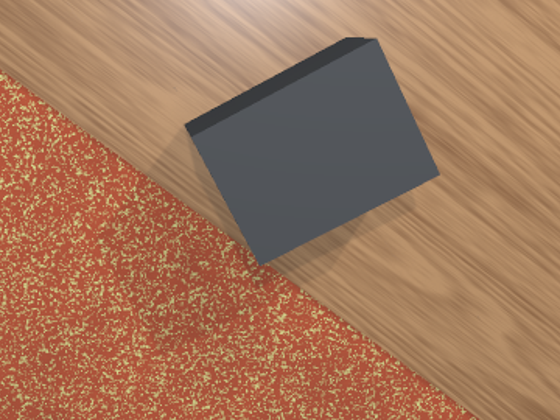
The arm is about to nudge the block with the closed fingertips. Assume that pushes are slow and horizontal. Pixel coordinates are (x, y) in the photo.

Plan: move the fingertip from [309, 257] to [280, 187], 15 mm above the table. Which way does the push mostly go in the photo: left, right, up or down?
up

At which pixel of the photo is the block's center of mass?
[304, 148]

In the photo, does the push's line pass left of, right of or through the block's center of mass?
Left of it

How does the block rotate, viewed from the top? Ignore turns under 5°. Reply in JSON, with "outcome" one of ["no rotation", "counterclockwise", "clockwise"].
{"outcome": "clockwise"}
